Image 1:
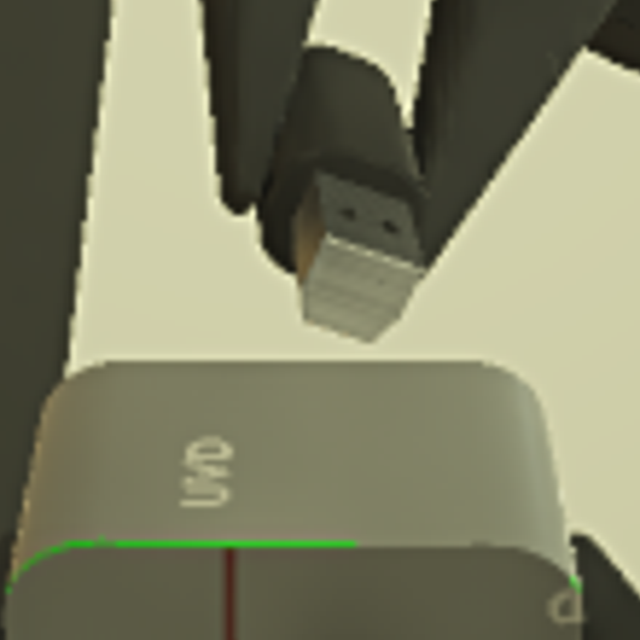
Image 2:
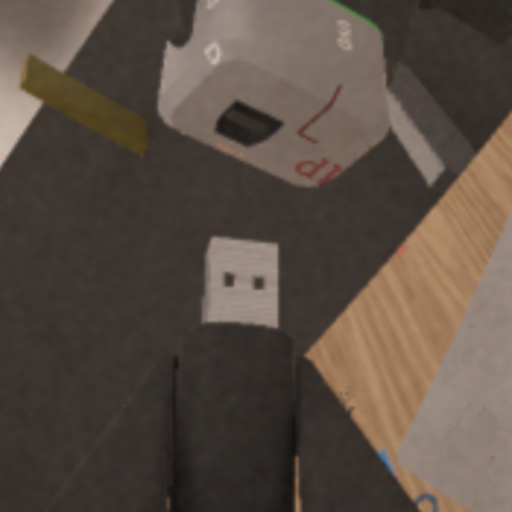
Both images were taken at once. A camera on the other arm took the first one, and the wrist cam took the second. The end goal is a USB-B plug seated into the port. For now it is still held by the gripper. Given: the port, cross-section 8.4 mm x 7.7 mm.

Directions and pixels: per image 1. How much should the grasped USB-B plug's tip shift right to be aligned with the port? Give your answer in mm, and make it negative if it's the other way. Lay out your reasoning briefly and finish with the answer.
Tip at (356, 295), port at (348, 506)
Gap along the axis ≈ 22.9 mm
Pushed straight in, it lands at (367, 483)
Its miss has a component of 19.7 px right
Scale that way ≈ 15.75 px/mm
Offset = 19.7 / 15.75 = 1.3 mm
Final answer: -1.3
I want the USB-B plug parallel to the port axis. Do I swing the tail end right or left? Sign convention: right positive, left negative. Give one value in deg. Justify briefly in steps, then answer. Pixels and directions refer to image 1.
Tip at (356, 295)
30 mm back along its center line: (327, 135)
If it were straight, that would be at (346, 116)
The difference has a component of 19.8 px left
At about 11.26 px/mm, that's 19.8 / 11.26 = 1.8 mm
Its tail end leans asin(1.8 / 30) = 3° that way, so its tip points right
Final answer: 3
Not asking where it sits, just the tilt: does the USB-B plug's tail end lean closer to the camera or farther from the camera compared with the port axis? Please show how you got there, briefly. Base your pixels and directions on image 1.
Tip at (356, 295)
30 mm back along its center line: (327, 135)
If it were straight, that would be at (346, 116)
The difference has a component of 17.6 px farther from the camera
At about 10.02 px/mm, that's 17.6 / 10.02 = 1.8 mm
Its tail end leans asin(1.8 / 30) = 3° that way, so its tip points closer to the camera
Final answer: farther
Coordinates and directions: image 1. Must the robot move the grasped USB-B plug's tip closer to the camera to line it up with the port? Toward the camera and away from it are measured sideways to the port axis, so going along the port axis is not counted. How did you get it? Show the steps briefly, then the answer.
Image 1: tip at (356, 295), port at (348, 506)
Image 2: tip at (239, 253), port at (245, 126)
Let g be the gap along the axis, d the offset away from image 1's camera, and s the offset to the right in image 1
s ≈ 1.3 mm
In image 1 it looks 15.7 mm out along the axis: 0.62 g - 0.78 d + 0.01 s = 15.7
In image 2 it looks 15.8 mm out along the axis: 0.75 g + 0.53 d - 0.38 s = 15.8
Solving: g = 23.0 mm, d = -1.8 mm
Final answer: no
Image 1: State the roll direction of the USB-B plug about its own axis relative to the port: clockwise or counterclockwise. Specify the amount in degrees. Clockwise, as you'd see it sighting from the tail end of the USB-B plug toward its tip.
counterclockwise, 23 degrees
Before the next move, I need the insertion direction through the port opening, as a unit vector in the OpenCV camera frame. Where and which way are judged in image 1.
[0.00, 0.31, -0.95]
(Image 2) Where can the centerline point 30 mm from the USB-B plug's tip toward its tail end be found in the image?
(231, 489)
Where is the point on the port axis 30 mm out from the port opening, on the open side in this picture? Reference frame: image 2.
(236, 311)
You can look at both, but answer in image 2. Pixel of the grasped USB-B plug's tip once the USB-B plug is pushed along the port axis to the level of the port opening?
(246, 115)
